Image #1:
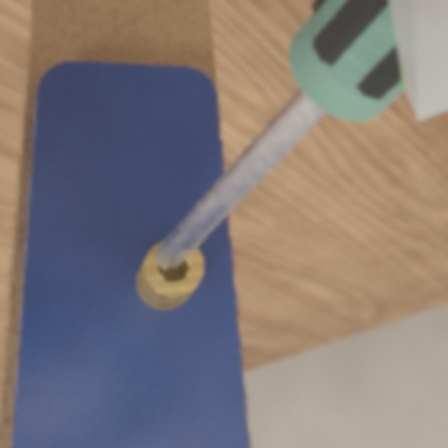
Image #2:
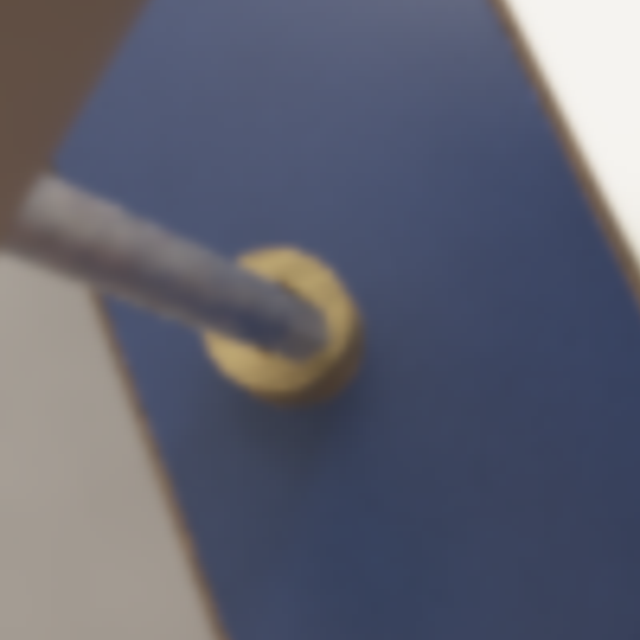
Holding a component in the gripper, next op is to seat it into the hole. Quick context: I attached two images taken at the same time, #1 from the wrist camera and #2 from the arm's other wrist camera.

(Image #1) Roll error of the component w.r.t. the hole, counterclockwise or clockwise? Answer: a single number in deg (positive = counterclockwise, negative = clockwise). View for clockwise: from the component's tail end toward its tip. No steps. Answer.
13
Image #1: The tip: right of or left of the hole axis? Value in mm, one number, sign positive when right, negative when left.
-2.2
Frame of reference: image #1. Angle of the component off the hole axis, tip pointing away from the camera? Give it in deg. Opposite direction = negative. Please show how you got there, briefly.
Tip at (167,257)
50 mm back along its center line: (287,127)
If it were straight, that would be at (240,130)
The difference has a component of 28.0 px away from the camera
At about 5.57 px/mm, that's 28.0 / 5.57 = 5.0 mm
Its tail end leans asin(5.0 / 50) = 6° that way, so its tip points toward the camera
=> -6
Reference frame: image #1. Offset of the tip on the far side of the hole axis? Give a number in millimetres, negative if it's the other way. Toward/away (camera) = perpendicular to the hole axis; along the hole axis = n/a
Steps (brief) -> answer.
Image #1: tip at (167,257), hole at (174,266)
Image #2: tip at (299,330), hole at (275,319)
Let g be the gap along the axis, d the offset away from image #1's camera, and s the offset to the right in image #1
s ≈ -2.2 mm
In image #1 it looks 0.8 mm out along the axis: 0.39 g + 0.92 d + 0.02 s = 0.8
In image #2 it looks -1.9 mm out along the axis: 0.29 g - 0.58 d + 0.76 s = -1.9
Solving: g = 0.6 mm, d = 0.7 mm
=> 0.7
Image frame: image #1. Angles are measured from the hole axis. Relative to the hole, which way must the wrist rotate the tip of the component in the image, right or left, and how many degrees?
Right, 7 degrees
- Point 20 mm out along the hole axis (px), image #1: (200,224)
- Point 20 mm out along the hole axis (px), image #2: (218,257)
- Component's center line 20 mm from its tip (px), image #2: (206,291)
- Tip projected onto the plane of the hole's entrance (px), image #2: (301,332)
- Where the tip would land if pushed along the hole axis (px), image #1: (166,258)
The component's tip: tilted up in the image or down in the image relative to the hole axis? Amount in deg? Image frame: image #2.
3 deg up
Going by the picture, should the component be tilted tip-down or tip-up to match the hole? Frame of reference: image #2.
tip-down
